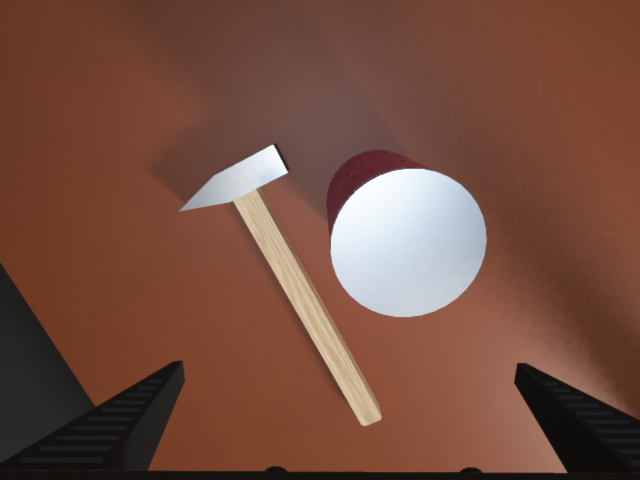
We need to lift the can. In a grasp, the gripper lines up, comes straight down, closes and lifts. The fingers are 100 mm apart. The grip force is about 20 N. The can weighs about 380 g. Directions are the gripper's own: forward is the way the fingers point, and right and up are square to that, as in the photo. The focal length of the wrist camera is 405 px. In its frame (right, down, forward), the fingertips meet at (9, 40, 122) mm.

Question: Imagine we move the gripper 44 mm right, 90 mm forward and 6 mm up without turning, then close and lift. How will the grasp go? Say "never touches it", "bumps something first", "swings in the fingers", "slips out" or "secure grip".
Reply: secure grip

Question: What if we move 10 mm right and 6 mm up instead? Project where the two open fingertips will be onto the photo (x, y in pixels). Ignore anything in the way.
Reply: (215, 352) and (552, 355)

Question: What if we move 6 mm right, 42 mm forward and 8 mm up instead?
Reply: (232, 289) and (485, 291)
